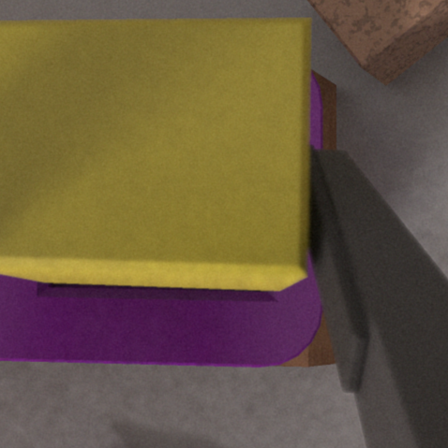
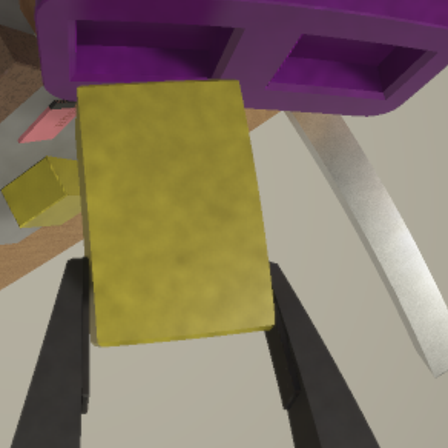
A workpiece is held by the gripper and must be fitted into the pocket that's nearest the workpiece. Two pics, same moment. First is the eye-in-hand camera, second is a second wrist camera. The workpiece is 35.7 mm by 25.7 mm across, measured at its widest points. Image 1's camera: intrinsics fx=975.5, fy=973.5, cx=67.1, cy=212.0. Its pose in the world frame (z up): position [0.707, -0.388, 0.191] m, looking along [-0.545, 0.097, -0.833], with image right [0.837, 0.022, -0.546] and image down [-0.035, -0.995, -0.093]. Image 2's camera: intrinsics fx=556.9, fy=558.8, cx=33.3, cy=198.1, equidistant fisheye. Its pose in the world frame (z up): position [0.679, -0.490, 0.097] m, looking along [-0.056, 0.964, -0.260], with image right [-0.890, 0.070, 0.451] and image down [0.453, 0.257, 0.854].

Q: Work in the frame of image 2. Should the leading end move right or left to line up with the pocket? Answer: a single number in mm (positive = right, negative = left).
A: 0

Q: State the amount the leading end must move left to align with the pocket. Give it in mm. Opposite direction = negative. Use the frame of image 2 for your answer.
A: 0

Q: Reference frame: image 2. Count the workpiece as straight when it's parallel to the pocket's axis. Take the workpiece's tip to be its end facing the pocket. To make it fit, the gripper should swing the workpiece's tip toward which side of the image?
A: Right

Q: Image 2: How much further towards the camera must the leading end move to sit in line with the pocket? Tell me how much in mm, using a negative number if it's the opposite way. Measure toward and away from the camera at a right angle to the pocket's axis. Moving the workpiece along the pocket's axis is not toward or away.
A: 0

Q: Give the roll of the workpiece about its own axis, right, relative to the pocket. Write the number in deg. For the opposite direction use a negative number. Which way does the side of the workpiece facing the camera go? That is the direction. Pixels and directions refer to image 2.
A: 1

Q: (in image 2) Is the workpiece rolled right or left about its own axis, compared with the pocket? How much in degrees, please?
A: 1° right

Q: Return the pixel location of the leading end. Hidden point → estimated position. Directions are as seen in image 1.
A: (163, 203)

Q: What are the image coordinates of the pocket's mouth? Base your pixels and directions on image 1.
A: (158, 209)

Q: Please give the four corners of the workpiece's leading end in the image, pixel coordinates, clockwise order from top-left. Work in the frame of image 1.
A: (58, 126), (276, 128), (273, 284), (51, 277)

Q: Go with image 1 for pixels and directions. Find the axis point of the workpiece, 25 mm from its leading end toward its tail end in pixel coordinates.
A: (150, 181)

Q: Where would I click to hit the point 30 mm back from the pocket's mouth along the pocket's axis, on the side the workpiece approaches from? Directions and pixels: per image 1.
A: (164, 187)

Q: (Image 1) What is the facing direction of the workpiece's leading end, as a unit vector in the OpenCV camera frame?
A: [0.16, 0.11, 0.98]

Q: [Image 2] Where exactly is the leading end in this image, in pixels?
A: (151, 104)

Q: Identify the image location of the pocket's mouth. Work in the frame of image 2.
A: (150, 55)

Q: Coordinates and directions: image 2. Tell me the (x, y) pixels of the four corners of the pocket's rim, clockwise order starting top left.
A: (75, 24), (236, 31), (211, 83), (75, 78)

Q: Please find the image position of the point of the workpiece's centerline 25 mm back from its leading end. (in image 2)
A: (164, 208)

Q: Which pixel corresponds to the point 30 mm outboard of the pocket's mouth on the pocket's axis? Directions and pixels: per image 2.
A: (154, 173)

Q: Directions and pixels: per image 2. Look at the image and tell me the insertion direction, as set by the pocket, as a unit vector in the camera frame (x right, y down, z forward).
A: [0.05, -0.97, 0.25]

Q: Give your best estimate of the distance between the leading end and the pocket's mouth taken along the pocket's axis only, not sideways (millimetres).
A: 13

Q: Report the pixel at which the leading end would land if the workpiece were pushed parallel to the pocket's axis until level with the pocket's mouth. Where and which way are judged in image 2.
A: (149, 55)

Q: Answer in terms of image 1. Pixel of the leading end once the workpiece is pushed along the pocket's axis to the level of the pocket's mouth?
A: (160, 211)

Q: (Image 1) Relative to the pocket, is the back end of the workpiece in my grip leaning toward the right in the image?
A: No

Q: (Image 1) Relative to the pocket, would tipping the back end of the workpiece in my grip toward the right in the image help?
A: Yes
